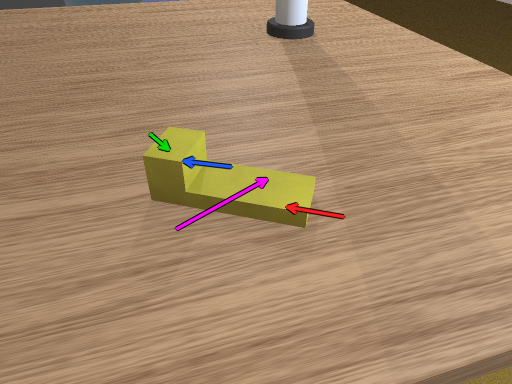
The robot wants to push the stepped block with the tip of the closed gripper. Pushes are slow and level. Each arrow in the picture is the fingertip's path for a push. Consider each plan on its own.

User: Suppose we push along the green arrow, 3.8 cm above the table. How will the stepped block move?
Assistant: It slides, and turns counterclockwise by about 5° (seen from above).

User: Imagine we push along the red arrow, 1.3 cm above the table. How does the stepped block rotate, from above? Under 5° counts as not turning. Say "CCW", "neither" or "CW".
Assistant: neither

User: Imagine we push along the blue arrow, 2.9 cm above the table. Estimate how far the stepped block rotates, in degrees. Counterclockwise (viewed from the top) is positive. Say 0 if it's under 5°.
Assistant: 0
